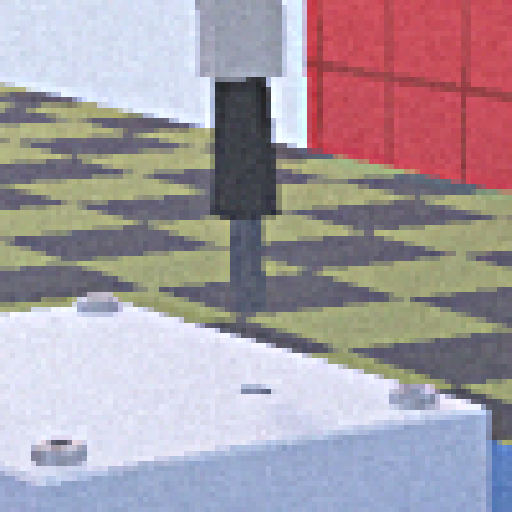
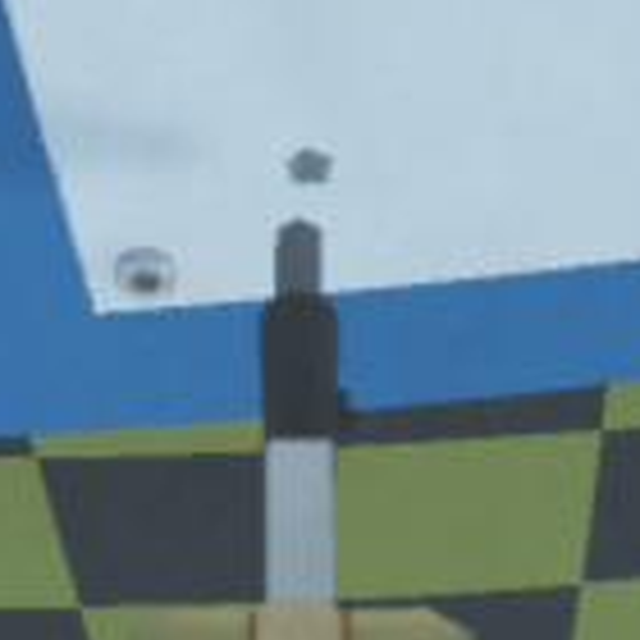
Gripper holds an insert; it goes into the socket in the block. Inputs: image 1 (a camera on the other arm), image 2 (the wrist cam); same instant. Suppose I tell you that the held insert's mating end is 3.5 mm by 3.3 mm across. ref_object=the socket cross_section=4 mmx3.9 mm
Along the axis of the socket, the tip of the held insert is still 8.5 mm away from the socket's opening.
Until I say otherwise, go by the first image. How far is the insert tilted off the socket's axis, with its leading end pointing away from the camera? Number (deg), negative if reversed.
1
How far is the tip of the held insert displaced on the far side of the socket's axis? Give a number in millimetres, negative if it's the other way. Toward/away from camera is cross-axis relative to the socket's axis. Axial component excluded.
-1.3
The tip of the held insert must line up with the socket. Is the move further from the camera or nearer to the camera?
Further
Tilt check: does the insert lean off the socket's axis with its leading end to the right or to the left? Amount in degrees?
0 degrees
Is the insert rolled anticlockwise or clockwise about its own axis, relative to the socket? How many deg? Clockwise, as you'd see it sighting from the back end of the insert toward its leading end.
Hard to tell from this view: probably between 24 degrees clockwise and 7 degrees anticlockwise. A closer look or another angle would help.
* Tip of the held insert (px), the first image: [248, 310]
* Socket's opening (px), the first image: [257, 390]
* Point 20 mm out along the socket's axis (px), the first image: [251, 191]
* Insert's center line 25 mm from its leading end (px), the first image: [240, 51]
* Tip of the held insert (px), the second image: [298, 233]
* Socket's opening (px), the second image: [308, 169]
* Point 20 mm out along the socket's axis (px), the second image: [313, 360]
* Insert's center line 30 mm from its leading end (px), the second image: [300, 568]
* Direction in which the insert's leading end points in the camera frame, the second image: [0.01, -0.59, 0.81]
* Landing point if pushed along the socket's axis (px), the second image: [297, 158]
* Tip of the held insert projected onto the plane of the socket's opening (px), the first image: [251, 393]
